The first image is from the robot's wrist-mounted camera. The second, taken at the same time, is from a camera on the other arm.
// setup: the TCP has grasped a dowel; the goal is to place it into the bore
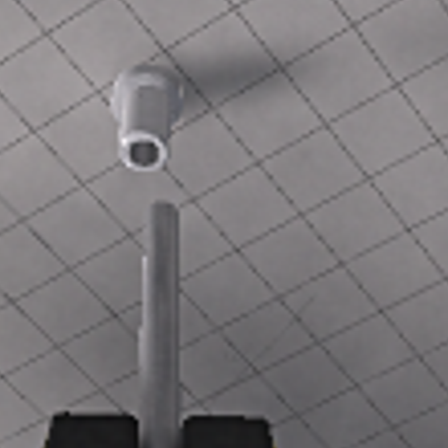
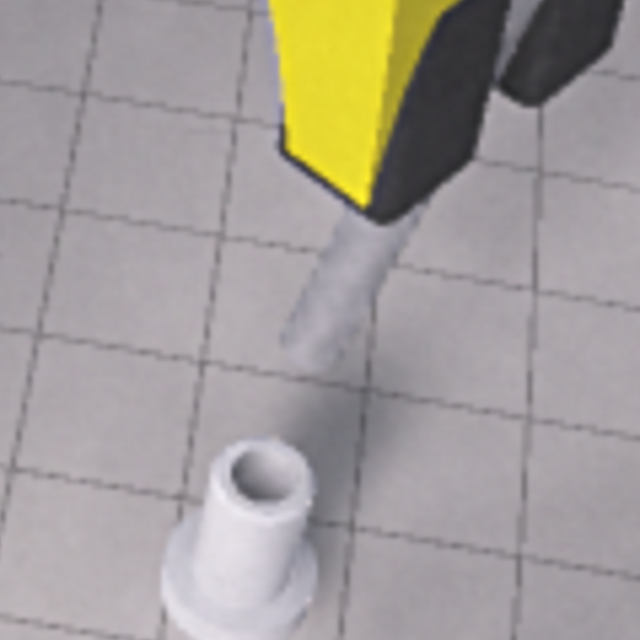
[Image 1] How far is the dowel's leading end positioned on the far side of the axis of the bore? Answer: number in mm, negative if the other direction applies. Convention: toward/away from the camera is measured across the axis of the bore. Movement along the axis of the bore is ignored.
-0.6
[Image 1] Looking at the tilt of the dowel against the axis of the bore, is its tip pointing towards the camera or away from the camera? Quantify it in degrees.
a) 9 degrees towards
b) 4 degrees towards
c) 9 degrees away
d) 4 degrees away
a
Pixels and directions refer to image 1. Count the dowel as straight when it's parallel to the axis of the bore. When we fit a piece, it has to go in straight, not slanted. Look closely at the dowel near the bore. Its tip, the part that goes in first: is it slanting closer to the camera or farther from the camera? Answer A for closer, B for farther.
A
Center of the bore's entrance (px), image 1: (144, 153)
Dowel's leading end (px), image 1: (161, 210)
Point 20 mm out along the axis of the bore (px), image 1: (138, 259)
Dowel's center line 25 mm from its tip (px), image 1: (159, 407)
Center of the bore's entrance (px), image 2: (264, 476)
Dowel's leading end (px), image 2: (311, 345)
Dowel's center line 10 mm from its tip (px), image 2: (354, 265)
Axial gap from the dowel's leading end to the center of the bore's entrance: 12.1 mm
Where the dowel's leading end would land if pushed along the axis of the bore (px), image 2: (284, 450)
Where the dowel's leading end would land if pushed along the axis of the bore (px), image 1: (163, 150)
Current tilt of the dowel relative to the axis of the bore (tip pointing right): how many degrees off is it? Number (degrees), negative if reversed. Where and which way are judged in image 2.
-8
